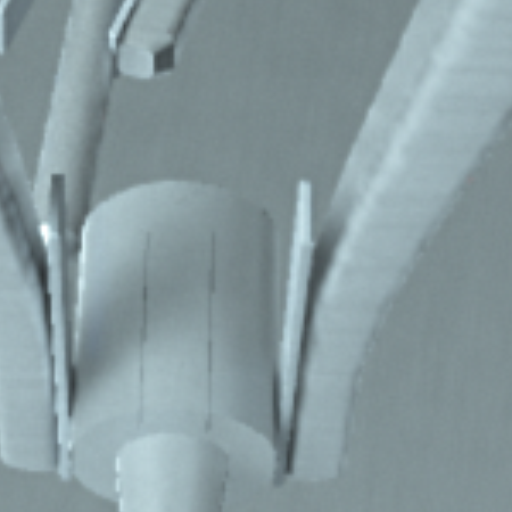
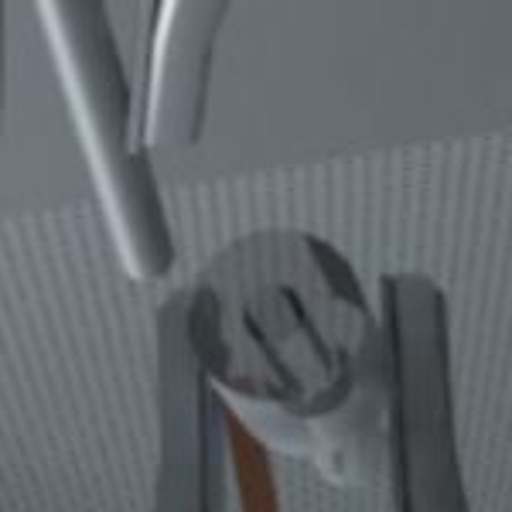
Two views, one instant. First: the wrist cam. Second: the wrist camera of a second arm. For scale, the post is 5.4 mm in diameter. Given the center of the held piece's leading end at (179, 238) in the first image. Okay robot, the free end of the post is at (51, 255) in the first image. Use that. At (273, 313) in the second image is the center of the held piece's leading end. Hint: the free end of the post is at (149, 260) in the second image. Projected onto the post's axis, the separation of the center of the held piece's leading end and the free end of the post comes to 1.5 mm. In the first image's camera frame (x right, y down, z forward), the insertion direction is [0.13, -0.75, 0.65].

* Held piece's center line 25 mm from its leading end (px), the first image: (171, 488)
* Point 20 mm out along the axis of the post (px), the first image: (18, 426)
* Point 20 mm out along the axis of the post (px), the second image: (176, 345)
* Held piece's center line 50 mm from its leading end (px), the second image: (345, 435)
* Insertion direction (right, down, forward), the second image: [-0.21, -0.54, -0.82]
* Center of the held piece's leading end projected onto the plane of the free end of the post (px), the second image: (271, 306)
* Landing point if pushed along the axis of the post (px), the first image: (181, 225)
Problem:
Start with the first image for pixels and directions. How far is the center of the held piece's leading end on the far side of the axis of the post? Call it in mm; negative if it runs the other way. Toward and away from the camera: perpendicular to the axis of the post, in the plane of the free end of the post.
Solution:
-6.5
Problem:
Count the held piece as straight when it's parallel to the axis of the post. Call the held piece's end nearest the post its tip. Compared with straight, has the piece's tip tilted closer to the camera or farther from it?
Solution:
Closer to the camera.
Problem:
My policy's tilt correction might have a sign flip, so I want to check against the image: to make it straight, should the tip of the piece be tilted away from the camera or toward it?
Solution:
The tip should be tilted away from the camera.
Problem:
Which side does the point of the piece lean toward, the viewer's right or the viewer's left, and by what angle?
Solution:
The viewer's left, 5.2°
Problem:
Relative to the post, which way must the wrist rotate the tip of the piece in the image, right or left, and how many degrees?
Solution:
Right, 5.2 degrees
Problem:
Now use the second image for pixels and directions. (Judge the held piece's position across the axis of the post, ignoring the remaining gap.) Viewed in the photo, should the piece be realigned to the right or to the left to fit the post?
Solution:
Left
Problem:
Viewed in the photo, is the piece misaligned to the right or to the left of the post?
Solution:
Right
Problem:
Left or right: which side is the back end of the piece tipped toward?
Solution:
Right
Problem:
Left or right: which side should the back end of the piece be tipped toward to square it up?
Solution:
Left
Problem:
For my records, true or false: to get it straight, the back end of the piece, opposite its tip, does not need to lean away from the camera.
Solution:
True
